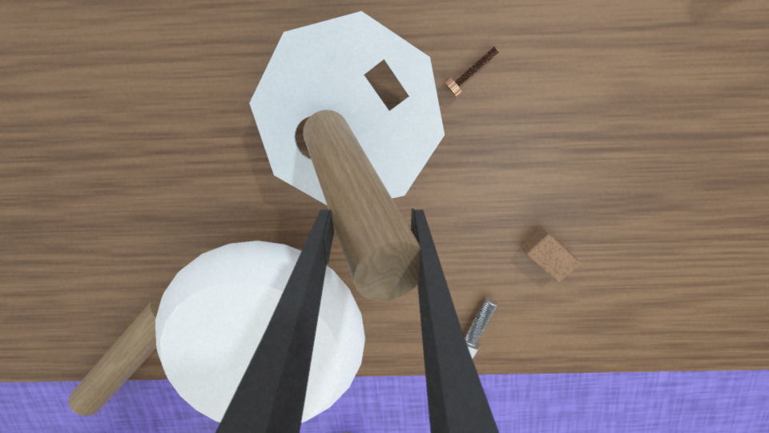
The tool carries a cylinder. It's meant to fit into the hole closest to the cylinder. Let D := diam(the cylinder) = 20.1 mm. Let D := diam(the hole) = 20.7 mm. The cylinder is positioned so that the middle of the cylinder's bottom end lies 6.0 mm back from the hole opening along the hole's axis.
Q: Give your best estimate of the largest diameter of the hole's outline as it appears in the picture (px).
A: 47
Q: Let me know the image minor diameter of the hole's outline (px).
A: 44
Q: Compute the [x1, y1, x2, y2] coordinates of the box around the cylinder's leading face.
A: [303, 109, 348, 153]
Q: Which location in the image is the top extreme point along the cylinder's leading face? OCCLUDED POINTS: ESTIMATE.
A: (326, 109)
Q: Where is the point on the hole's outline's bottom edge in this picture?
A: (318, 160)
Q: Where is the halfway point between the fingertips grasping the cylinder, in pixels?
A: (372, 220)
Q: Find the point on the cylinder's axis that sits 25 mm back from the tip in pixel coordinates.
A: (337, 157)
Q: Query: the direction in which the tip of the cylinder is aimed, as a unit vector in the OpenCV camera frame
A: [-0.29, -0.55, 0.78]
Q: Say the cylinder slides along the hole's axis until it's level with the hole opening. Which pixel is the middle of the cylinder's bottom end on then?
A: (328, 130)
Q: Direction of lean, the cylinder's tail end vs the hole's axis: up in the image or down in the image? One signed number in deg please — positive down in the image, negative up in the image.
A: 14
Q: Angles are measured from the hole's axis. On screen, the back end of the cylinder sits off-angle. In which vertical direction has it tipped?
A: Down
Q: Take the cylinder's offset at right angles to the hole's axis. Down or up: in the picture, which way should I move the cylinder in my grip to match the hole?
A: down
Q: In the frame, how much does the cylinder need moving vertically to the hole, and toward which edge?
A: 4 mm, toward the bottom edge
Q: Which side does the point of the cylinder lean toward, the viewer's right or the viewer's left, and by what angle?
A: The viewer's left, 18°
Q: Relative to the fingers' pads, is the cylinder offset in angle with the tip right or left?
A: Left
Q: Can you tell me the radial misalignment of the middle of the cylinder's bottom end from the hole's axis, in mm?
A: 7
